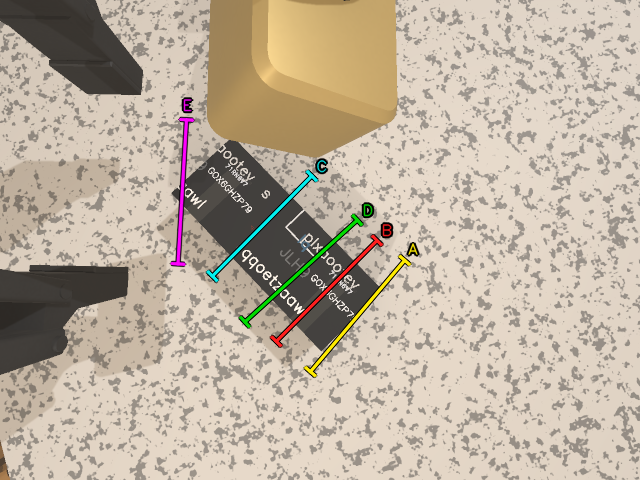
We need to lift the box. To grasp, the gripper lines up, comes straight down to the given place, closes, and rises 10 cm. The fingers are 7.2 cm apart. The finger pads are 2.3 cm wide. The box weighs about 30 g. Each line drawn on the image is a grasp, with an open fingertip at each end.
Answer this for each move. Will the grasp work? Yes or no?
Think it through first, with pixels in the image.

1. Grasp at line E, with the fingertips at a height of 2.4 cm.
Open fingertips: (178, 263) and (186, 119)
Way in: clear.
The fingers overlap it by 0.5 cm from their tips.
They meet a corner or a slope.
That's too steep for friction to hold.
Answer: No
